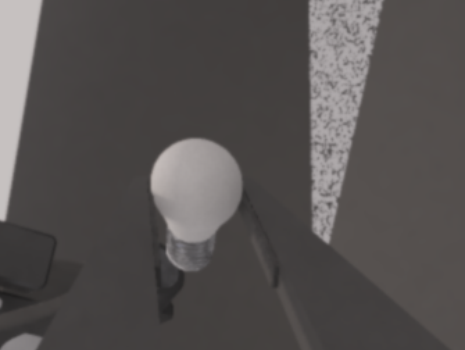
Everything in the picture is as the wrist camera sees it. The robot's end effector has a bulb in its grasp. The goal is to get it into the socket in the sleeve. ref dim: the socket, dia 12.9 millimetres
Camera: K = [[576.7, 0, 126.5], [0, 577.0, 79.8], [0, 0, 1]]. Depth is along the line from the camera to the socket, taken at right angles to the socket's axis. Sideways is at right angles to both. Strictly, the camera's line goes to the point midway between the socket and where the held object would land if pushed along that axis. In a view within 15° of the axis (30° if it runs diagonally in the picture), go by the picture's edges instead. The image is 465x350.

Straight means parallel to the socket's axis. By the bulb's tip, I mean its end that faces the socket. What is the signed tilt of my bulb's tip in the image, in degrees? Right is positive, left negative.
20°
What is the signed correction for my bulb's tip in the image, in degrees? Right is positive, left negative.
-20°
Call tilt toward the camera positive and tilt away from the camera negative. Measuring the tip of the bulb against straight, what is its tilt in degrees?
-16°
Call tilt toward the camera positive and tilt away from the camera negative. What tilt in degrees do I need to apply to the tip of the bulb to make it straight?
+16°
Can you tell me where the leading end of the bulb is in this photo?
(189, 252)
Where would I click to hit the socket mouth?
(156, 265)
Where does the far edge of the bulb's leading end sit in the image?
(198, 236)
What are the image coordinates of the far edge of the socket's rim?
(167, 252)
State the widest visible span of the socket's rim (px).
50
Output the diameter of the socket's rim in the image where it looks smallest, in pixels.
35
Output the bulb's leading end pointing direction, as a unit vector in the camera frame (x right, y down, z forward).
[0.00, 0.80, 0.60]
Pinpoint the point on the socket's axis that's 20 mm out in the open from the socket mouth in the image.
(193, 219)
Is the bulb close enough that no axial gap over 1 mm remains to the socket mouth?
no
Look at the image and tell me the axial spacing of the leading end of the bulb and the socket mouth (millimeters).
10
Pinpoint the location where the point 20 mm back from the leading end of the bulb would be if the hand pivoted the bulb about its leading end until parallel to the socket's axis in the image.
(229, 203)
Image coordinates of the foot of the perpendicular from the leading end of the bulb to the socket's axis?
(173, 244)
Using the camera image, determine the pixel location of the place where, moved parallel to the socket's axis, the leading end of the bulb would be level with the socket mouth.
(171, 273)
